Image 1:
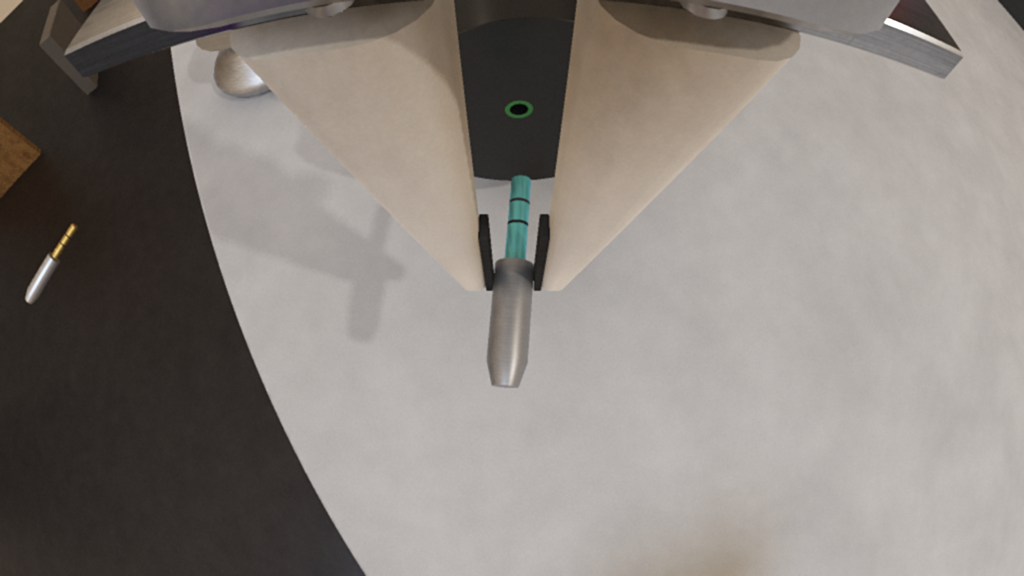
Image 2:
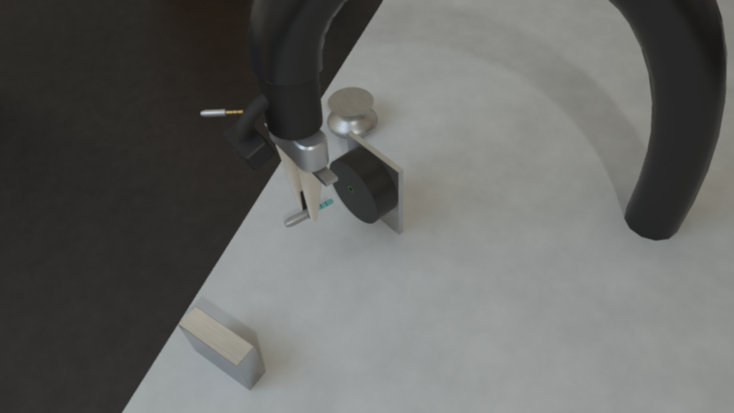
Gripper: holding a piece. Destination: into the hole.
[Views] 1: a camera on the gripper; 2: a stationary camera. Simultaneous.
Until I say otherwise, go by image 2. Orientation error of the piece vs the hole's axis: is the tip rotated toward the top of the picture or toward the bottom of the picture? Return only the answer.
Down

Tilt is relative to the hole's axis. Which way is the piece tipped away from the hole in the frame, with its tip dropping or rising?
dropping

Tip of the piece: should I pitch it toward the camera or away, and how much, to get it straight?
Away, 4°

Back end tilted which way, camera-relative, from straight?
Away from the camera.
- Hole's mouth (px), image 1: [519, 109]
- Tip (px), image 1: [521, 178]
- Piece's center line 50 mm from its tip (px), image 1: [509, 331]
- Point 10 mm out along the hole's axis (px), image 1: [520, 131]
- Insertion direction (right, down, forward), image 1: [-0.06, -0.95, 0.30]
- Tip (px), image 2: [332, 200]
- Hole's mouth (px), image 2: [350, 189]
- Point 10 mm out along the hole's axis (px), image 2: [344, 193]
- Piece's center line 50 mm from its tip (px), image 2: [297, 218]
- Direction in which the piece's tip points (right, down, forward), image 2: [0.83, -0.44, 0.34]
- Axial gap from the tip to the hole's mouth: 28.8 mm
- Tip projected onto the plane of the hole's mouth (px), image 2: [350, 188]
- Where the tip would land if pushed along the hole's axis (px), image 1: [516, 109]
